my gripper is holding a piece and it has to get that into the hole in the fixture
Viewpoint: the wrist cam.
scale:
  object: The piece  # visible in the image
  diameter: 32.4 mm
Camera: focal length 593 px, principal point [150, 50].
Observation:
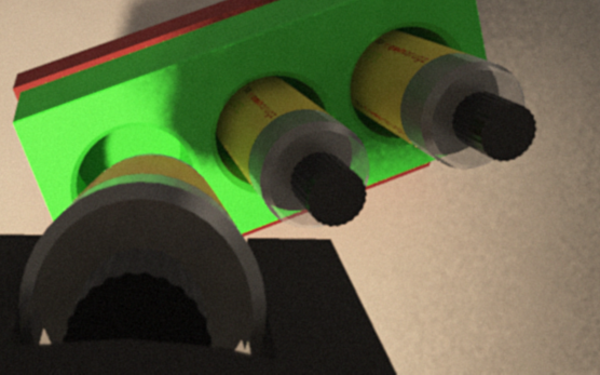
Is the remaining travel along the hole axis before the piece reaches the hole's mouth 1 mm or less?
no
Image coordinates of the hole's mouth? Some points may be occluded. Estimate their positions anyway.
[136, 185]
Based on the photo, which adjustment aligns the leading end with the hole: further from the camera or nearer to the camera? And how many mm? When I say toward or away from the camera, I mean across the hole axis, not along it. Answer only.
17.0 mm further
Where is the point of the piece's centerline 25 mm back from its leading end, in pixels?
[148, 245]
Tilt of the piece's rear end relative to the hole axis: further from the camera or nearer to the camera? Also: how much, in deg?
20 degrees nearer
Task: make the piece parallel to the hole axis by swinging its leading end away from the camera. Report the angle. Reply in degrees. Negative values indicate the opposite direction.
-20
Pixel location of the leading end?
[151, 222]
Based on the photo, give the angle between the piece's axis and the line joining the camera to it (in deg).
10
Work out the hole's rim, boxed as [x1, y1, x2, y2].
[76, 128, 195, 240]
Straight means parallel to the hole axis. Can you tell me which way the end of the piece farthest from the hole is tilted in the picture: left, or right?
Left
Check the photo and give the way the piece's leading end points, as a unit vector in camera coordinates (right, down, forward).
[0.02, 0.11, 0.99]
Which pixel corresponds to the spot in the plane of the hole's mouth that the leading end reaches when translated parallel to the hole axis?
[127, 138]
